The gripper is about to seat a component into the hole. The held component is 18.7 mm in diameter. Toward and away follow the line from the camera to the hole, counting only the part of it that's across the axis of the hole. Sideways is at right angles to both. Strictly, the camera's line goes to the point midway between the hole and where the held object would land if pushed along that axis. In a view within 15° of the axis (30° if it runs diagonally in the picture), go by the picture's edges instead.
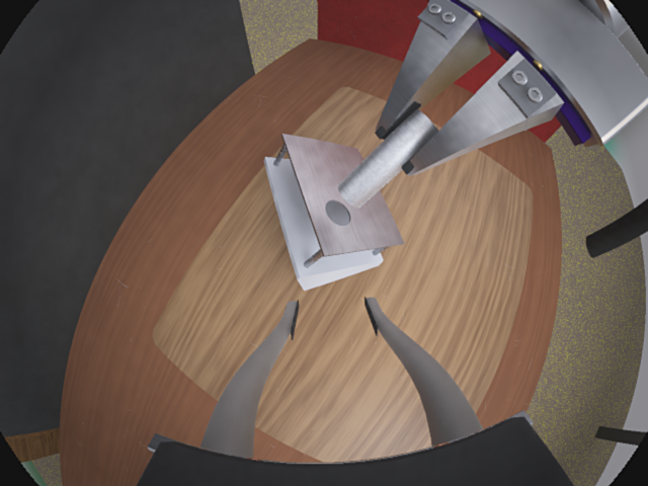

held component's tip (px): [349, 195]
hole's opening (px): [338, 212]
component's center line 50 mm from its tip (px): [411, 137]
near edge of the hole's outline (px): [330, 220]
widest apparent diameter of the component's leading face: 31 px
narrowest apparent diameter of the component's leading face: 11 px
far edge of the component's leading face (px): [353, 192]
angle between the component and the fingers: 15°
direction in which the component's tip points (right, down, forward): [-0.62, 0.55, 0.56]
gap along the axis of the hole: 26 mm
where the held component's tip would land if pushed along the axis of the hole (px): [327, 217]
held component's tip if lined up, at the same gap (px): [360, 191]
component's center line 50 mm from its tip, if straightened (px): [408, 139]
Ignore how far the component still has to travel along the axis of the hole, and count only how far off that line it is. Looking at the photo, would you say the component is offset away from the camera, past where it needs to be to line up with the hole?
No
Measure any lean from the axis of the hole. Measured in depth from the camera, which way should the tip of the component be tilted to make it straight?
Away from the camera
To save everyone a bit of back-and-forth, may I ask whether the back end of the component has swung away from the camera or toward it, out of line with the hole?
Away
